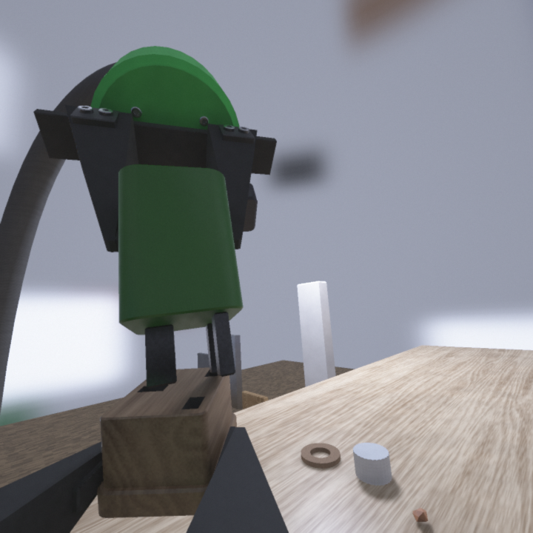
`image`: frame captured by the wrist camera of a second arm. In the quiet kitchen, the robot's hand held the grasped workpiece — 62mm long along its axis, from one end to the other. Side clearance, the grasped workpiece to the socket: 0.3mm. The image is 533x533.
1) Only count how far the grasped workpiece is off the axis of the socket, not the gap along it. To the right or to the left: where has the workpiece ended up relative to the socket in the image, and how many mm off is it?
To the right, 4.1 mm

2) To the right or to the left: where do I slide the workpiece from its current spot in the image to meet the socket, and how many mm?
To the left, 4.1 mm

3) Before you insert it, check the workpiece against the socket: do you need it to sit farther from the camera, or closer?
Farther

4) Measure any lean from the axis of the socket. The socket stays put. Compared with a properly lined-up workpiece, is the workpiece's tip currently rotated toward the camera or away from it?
The tip is rotated 17° toward the camera.
